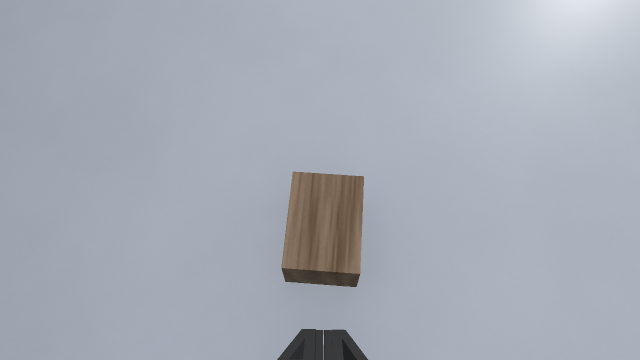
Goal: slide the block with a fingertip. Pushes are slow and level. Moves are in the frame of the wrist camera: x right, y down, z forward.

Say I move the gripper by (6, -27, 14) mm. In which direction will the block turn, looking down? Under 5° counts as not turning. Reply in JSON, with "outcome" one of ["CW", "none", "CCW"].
{"outcome": "CCW"}

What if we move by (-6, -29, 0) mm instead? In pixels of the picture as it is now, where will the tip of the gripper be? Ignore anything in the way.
(303, 251)

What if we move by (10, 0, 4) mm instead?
(354, 339)
